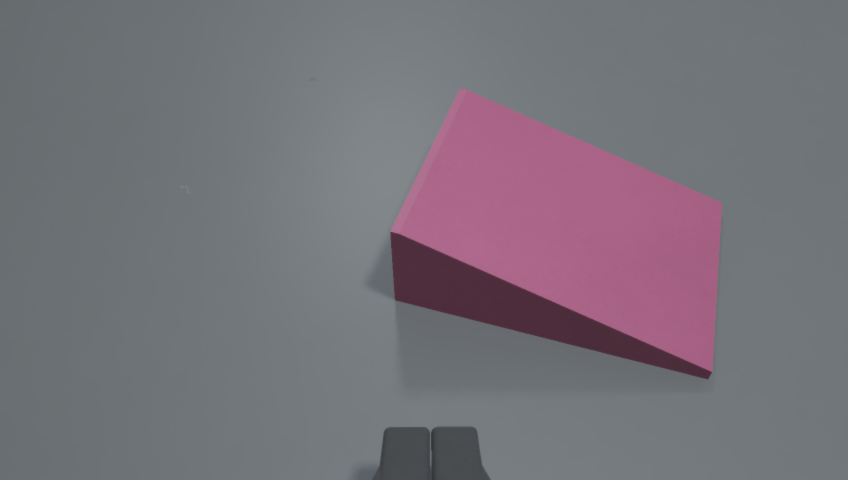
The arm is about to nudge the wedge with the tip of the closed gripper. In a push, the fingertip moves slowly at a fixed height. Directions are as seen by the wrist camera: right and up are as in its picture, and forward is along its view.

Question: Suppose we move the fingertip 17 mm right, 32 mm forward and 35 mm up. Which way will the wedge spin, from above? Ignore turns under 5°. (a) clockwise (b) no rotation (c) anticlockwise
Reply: b
